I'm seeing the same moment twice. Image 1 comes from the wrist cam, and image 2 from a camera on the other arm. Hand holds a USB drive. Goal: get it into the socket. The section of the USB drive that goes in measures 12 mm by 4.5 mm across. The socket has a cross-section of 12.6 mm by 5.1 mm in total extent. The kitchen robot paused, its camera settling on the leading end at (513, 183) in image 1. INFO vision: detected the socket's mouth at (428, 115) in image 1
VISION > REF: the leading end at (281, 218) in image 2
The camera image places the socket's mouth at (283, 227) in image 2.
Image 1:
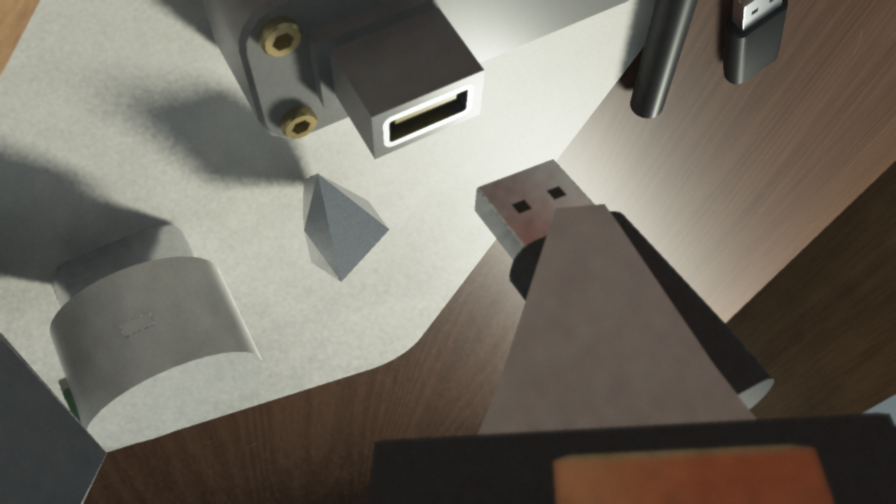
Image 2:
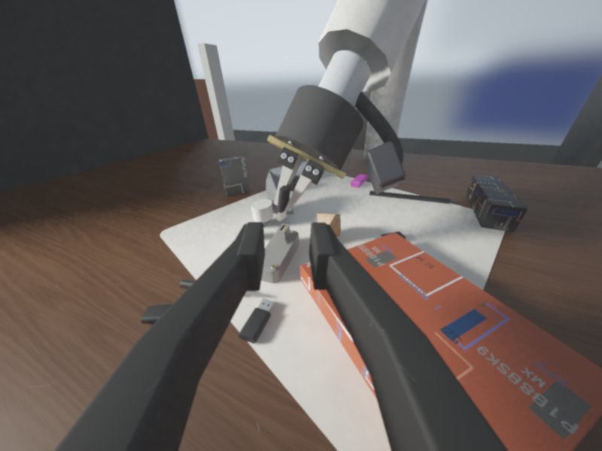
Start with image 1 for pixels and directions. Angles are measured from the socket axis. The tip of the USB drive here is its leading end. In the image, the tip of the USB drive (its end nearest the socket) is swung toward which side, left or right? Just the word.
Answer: left
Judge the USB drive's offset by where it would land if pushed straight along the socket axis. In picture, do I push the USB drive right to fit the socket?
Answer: No
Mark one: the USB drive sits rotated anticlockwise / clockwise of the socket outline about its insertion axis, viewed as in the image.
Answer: clockwise
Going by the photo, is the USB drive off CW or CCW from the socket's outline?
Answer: It's off 6° CW.
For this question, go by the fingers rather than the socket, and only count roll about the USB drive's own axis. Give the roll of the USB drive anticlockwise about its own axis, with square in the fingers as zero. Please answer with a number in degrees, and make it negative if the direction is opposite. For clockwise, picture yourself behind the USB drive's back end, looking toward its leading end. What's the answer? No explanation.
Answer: -6
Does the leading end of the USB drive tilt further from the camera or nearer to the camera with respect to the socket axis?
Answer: further
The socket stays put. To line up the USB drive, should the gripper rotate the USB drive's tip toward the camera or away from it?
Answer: Rotate the tip 10° toward the camera.
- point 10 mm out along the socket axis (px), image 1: (464, 169)
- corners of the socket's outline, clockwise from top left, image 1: (388, 121), (468, 87), (466, 110), (389, 143)
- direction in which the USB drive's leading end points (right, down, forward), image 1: [-0.49, -0.68, 0.55]
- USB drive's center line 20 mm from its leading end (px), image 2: (283, 203)
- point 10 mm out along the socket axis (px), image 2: (282, 220)
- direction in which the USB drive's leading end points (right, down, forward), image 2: [-0.15, 0.80, 0.58]
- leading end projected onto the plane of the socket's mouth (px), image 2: (282, 229)
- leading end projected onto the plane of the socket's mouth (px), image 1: (455, 100)
